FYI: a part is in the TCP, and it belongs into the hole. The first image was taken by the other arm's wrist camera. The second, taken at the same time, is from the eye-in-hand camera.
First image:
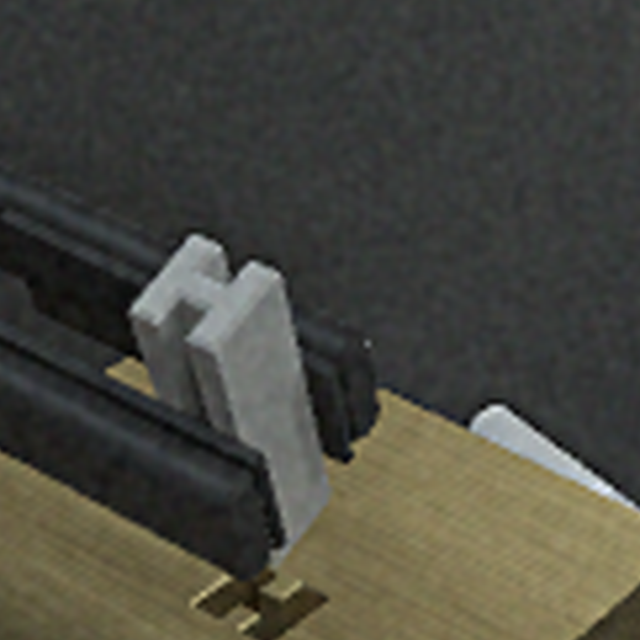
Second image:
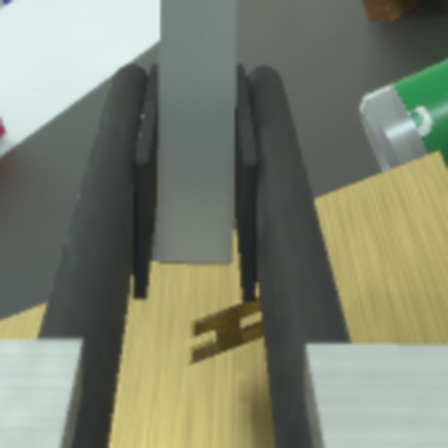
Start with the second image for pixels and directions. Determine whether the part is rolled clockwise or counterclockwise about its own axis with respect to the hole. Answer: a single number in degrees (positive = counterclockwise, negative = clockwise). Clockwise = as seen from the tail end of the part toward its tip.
2

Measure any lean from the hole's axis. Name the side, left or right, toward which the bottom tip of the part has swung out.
left

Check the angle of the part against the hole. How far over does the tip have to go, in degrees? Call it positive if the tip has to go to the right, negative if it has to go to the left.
+23°

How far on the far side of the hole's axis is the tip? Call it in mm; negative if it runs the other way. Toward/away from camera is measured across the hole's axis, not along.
0.1

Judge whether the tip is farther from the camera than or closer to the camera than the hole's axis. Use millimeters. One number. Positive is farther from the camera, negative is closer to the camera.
0.1
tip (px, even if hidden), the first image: (266, 515)
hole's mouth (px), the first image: (260, 600)
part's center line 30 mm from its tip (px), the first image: (217, 342)
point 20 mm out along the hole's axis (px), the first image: (269, 451)
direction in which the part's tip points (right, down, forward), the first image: [0.20, 0.44, 0.88]
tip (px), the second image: (195, 250)
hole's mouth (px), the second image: (226, 329)
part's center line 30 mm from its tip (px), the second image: (197, 34)
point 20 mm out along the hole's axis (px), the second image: (172, 196)
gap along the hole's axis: 11.8 mm
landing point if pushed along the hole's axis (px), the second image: (226, 328)
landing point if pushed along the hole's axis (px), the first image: (261, 600)
